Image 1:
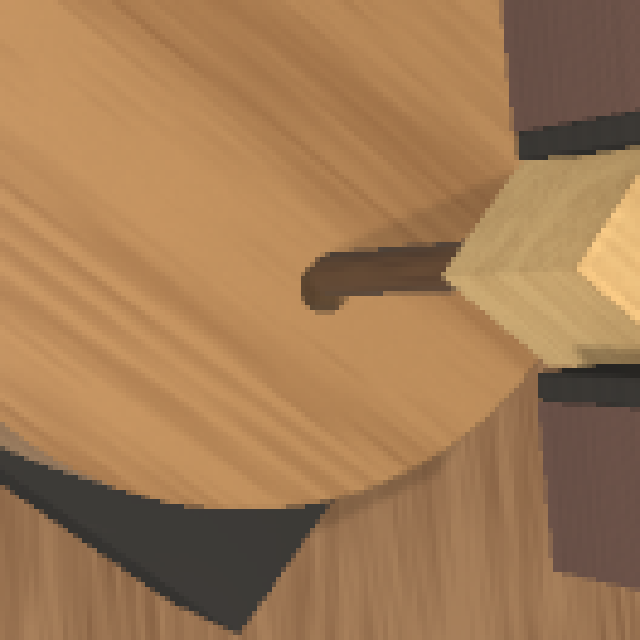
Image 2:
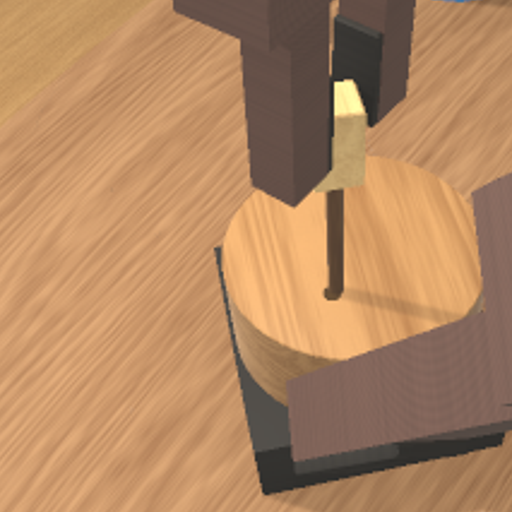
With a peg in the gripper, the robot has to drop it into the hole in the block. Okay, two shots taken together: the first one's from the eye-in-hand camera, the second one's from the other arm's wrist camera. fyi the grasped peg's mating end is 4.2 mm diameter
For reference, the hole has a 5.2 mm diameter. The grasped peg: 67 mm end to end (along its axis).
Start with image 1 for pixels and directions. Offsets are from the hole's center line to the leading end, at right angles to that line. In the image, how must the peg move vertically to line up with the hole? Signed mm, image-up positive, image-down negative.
-1.2 mm
